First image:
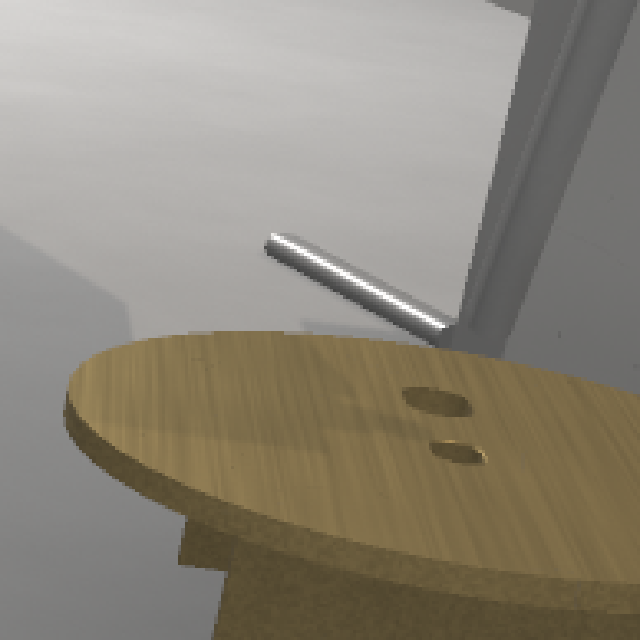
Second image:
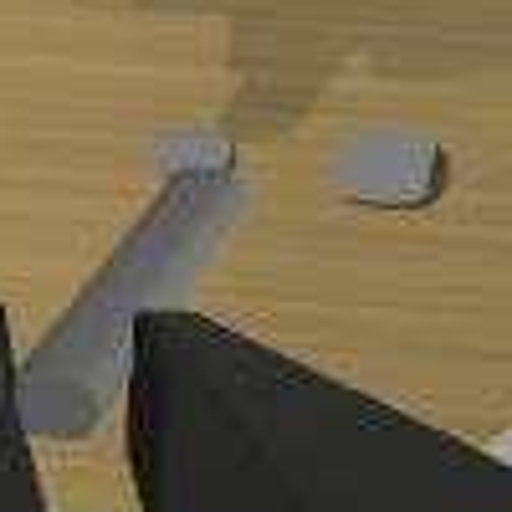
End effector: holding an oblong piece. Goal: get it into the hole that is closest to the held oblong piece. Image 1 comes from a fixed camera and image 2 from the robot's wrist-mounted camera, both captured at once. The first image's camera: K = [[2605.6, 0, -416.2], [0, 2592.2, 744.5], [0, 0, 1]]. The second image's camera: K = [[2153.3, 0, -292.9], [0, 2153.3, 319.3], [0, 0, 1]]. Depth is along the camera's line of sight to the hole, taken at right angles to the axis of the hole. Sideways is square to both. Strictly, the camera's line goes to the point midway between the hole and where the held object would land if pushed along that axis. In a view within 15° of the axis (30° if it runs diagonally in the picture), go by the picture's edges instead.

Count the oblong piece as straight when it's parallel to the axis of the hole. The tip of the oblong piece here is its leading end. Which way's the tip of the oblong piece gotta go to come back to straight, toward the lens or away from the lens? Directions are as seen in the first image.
Toward

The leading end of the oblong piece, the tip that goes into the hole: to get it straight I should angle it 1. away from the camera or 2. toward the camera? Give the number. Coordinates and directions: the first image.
2

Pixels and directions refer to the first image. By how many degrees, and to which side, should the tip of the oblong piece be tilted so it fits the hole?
5° to the right

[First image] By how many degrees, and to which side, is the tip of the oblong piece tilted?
5° to the left

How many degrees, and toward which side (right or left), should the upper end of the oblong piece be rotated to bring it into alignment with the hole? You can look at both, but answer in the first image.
5° to the left
